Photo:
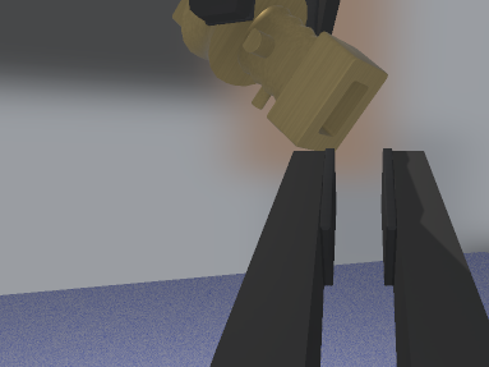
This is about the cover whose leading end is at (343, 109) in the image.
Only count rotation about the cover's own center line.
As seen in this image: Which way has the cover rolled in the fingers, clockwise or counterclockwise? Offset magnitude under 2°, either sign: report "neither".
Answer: Counterclockwise
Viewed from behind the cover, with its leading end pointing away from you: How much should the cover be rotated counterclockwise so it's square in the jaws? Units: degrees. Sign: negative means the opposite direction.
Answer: +6
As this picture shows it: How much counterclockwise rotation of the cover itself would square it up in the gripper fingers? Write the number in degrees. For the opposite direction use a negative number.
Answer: -6
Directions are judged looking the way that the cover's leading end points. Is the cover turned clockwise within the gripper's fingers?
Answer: Yes
